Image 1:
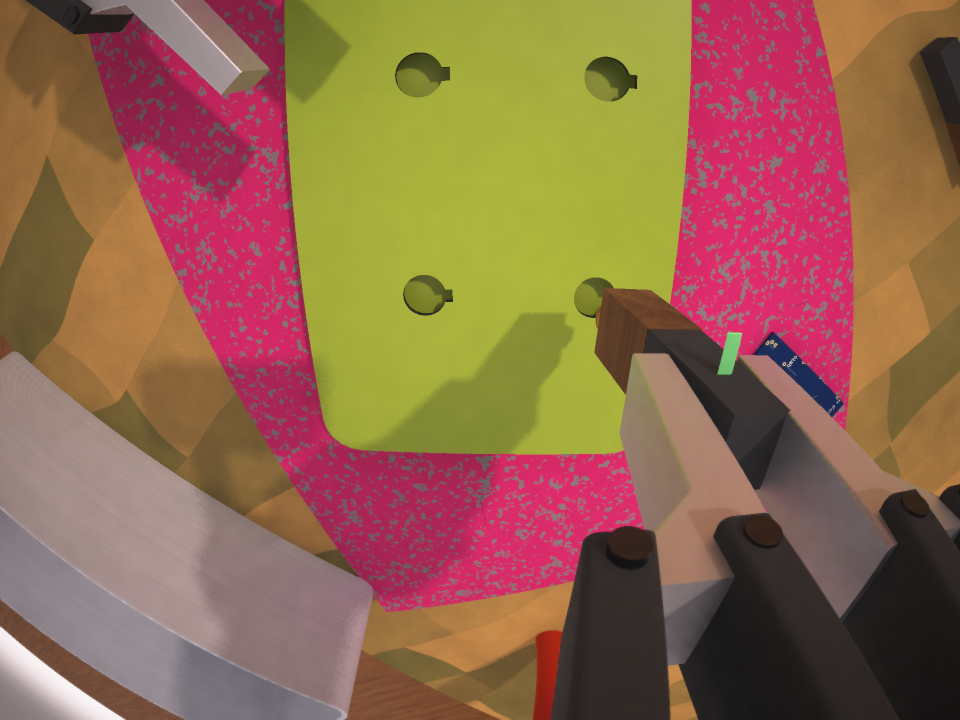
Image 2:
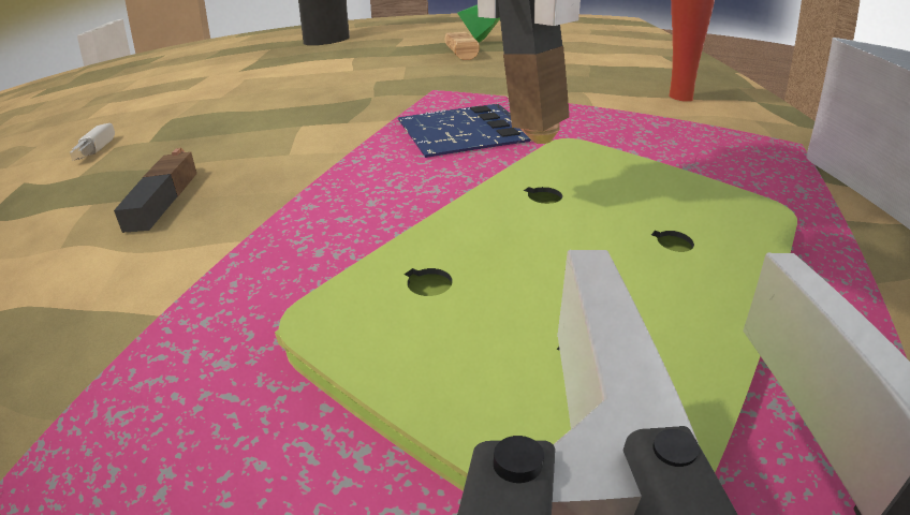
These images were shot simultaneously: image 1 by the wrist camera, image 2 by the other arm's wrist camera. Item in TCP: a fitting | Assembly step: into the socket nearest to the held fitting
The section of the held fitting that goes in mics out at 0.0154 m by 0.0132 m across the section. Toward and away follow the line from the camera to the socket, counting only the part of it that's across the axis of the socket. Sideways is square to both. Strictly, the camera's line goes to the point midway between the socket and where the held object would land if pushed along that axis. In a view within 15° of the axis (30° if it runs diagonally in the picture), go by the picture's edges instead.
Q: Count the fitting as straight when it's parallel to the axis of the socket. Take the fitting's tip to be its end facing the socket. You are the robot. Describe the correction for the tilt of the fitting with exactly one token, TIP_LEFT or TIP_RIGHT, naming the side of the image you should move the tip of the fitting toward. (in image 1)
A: TIP_RIGHT
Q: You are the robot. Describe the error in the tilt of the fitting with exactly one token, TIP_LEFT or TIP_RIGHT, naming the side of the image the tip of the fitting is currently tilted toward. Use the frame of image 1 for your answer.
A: TIP_LEFT
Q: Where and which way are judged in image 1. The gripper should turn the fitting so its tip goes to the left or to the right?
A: So the tip goes to the right.
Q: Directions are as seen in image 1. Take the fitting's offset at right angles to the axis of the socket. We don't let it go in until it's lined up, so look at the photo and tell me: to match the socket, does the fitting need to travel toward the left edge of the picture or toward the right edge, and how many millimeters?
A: Toward the left edge, 2.5 mm
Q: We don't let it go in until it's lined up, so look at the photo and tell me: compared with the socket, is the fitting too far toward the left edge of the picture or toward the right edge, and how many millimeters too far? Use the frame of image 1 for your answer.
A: Toward the right edge, 2.5 mm
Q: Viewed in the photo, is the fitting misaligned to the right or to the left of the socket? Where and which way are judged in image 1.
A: Right
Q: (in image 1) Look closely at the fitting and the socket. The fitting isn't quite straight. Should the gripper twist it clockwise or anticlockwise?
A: anticlockwise
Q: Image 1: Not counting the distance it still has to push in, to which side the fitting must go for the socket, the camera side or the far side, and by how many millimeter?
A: To the far side, 4.1 mm.
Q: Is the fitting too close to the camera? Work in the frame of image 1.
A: Yes.
